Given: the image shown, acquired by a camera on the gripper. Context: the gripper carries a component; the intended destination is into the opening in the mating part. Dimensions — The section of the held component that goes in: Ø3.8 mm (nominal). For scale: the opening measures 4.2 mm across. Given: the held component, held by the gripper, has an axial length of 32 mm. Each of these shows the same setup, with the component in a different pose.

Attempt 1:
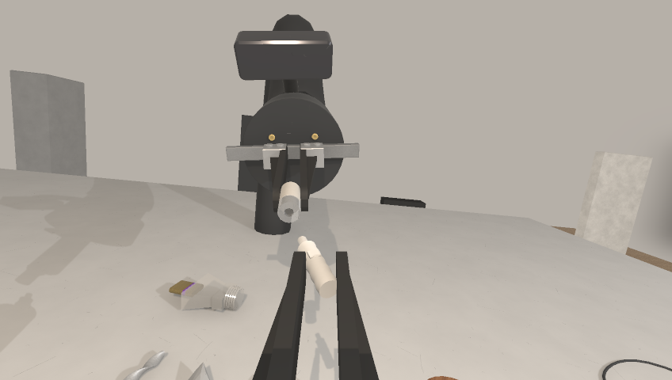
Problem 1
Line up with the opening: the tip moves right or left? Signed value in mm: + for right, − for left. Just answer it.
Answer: -5.8
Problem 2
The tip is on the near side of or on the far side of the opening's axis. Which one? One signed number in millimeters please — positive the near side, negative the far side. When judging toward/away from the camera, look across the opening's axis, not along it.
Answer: -7.6
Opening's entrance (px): (289, 212)

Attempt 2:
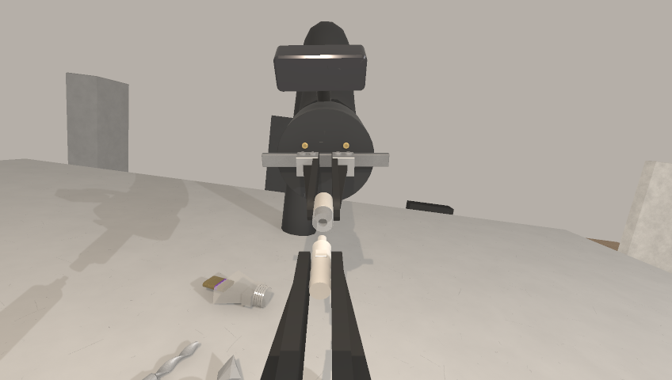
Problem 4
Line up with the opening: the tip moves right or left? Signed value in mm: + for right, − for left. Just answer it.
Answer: 0.0
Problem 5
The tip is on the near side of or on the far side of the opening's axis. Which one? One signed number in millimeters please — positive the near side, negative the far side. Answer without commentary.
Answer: 0.0
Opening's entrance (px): (322, 222)

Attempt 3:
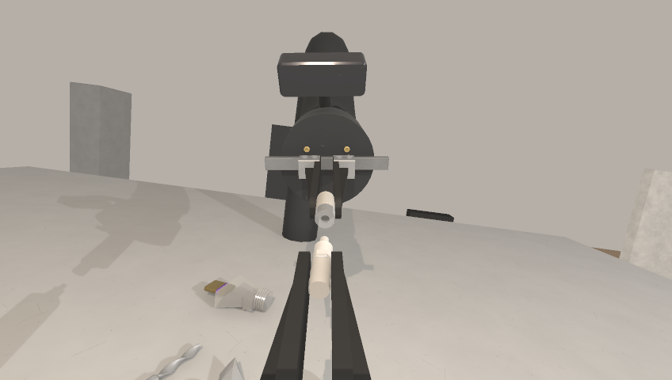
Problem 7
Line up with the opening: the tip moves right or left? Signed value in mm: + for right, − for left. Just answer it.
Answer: 0.0
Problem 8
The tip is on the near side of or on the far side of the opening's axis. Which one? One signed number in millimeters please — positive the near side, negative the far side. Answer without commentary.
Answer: 0.0
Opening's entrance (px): (325, 219)

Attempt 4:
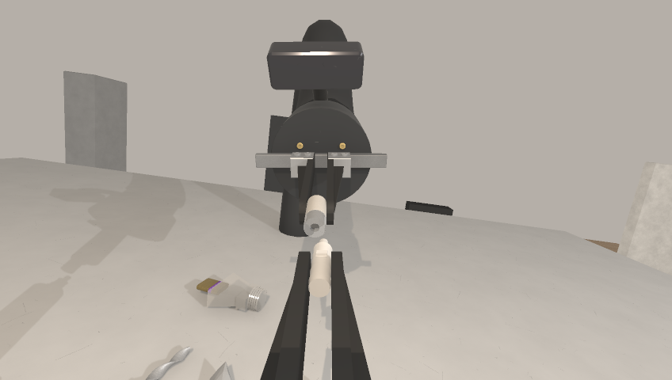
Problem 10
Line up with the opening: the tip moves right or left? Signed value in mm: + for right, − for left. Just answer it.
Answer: -4.2
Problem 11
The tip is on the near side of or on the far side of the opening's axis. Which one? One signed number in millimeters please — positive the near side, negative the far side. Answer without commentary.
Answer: -3.1
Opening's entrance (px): (314, 227)

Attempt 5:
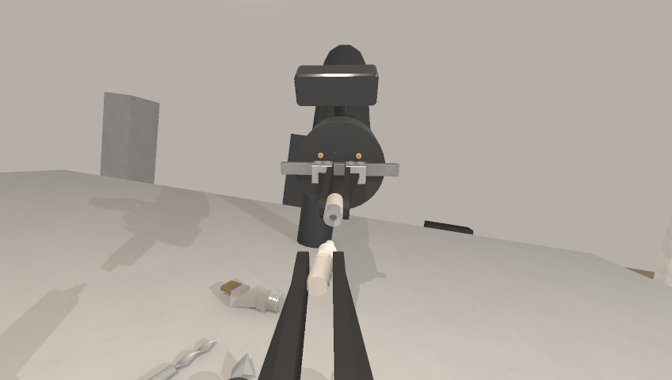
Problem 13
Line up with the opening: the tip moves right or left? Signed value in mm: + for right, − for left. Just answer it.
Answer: 0.0
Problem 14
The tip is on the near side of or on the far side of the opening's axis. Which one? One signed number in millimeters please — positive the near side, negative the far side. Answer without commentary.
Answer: +1.5
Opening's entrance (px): (332, 218)
